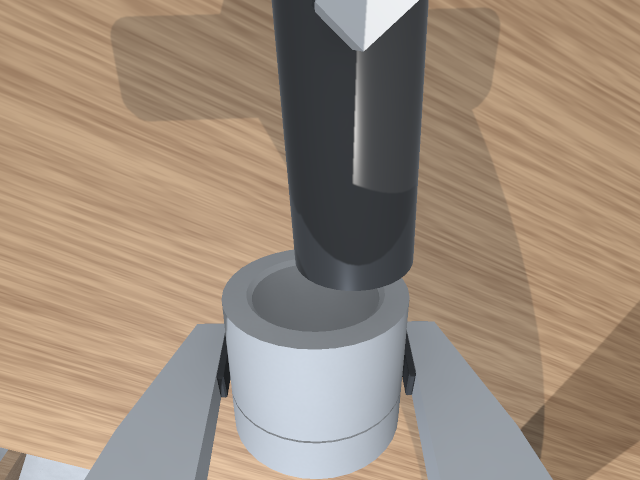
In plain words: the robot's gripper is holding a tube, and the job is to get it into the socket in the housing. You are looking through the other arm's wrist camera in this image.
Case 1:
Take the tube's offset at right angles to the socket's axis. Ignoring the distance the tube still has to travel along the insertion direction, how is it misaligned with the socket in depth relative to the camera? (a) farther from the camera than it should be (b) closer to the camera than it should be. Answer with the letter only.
b
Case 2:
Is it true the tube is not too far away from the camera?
Yes
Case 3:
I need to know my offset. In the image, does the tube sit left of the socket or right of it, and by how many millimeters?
Right of it, 8.7 mm
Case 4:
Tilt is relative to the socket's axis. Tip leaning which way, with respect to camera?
Away from the camera.
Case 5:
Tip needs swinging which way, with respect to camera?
Toward the camera.
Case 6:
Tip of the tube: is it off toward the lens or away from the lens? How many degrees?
Away from the lens, 4°
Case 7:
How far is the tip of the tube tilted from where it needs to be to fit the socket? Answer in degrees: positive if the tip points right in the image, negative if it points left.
+2°
